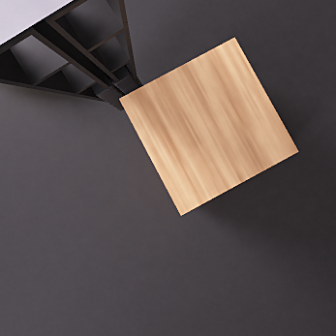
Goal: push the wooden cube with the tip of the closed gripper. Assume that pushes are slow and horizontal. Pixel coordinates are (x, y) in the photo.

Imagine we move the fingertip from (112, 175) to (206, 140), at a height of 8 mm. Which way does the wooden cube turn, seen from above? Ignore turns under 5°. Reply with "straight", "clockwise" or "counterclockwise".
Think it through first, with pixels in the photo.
In the photo, it goes mostly right.
The center of mass is at (210, 133). Projected to the push's height, it's at (212, 138).
The push's line passes through the center of mass.
Pushing right, through the center of mass, slides it with almost no turn.
Answer: straight
